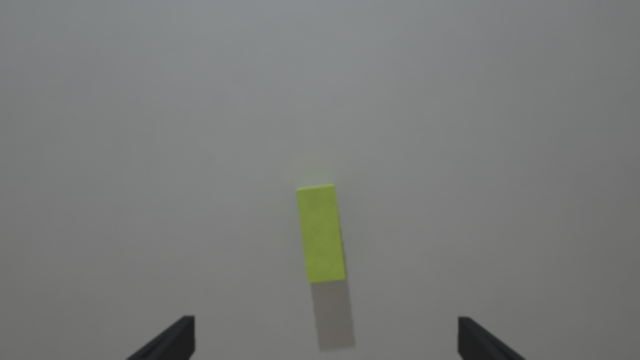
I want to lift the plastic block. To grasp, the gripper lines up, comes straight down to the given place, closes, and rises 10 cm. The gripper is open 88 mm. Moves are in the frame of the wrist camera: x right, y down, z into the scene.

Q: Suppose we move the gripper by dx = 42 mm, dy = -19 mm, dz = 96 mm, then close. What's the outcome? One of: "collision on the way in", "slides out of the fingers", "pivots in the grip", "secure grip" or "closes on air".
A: collision on the way in

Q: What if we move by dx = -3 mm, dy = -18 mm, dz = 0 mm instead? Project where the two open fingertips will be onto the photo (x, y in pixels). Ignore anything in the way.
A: (185, 278) and (447, 278)

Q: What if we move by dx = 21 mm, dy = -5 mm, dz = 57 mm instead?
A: (277, 273) and (454, 273)

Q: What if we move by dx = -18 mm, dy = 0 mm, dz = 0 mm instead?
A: (141, 333) and (403, 334)

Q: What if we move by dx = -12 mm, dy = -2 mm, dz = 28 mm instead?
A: (191, 299) and (402, 299)

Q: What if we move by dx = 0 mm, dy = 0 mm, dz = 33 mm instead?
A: (222, 299) and (426, 299)

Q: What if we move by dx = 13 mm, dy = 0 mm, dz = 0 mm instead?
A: (234, 333) and (497, 334)

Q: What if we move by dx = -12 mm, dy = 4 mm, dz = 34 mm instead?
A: (195, 306) and (399, 307)

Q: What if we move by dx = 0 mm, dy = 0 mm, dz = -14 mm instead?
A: (177, 354) and (476, 356)
